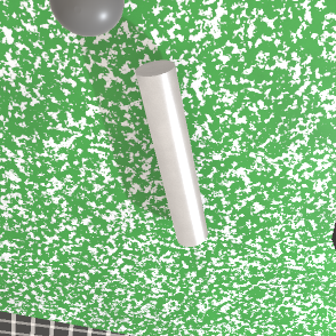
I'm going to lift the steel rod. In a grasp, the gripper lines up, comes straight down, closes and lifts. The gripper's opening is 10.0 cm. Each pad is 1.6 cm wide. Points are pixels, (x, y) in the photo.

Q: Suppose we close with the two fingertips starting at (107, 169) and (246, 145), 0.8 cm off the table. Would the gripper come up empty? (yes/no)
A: no
